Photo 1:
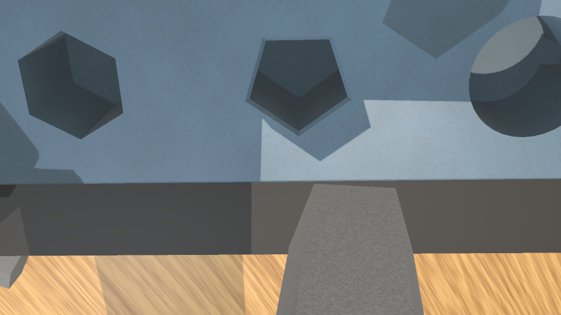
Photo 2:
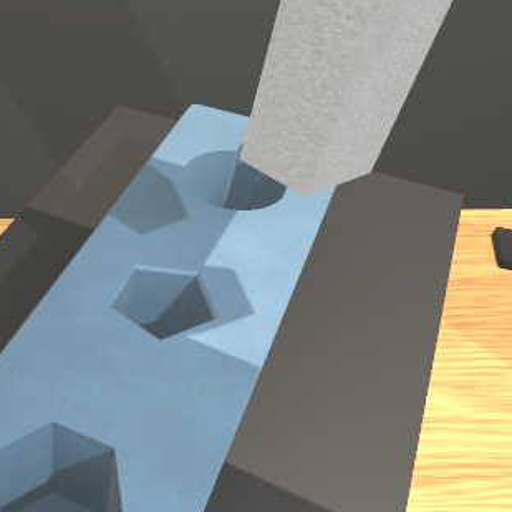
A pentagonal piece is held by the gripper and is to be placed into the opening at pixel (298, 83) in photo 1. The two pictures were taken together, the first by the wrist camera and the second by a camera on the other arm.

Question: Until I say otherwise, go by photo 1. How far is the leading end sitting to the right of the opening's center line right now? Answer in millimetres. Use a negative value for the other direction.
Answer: 9.3

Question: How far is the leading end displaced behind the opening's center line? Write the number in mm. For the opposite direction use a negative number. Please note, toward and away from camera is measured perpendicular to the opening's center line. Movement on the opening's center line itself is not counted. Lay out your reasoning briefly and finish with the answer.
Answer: Photo 1: leading end at [351, 233], opening at [298, 83]
Photo 2: leading end at [303, 153], opening at [163, 298]
Let g be the gap along the axis, d the offset away from photo 1's camera, and s the offset to the right in photo 1
s ≈ 9.3 mm
In photo 1 it looks 32.9 mm out along the axis: 0.27 g + 0.96 d - 0.11 s = 32.9
In photo 2 it looks 36.5 mm out along the axis: 0.73 g - 0.1 d + 0.68 s = 36.5
Solving: g = 44.5 mm, d = 22.8 mm
Answer: 22.8

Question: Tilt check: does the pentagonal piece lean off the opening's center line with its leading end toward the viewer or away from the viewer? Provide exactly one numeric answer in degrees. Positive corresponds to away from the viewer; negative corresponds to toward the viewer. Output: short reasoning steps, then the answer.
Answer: Leading end at [351, 233]
20 mm back along its center line: [351, 290]
If it were straight, that would be at [361, 288]
The difference has a component of 0.8 px away from the viewer
At about 4.38 px/mm, that's 0.8 / 4.38 = 0.2 mm
Its rear end leans asin(0.2 / 20) = 1° that way, so its leading end points toward the viewer
Answer: -1

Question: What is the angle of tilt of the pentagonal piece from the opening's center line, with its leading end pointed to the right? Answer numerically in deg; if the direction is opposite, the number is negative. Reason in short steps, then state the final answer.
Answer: Leading end at [351, 233]
20 mm back along its center line: [351, 290]
If it were straight, that would be at [361, 288]
The difference has a component of 10.0 px to the left
At about 5.37 px/mm, that's 10.0 / 5.37 = 1.9 mm
Its rear end leans asin(1.9 / 20) = 5° that way, so its leading end points to the right
Answer: 5

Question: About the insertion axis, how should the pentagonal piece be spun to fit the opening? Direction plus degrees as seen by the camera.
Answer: CCW 2°

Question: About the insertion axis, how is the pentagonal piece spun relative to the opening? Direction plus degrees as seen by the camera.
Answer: CW 2°
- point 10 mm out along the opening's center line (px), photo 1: [298, 93]
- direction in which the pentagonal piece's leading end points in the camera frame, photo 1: [0.12, -0.41, 0.90]
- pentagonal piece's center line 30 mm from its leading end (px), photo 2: [353, 12]
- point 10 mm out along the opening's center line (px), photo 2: [168, 271]
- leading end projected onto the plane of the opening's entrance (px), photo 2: [253, 298]
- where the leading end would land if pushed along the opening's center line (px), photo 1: [338, 154]
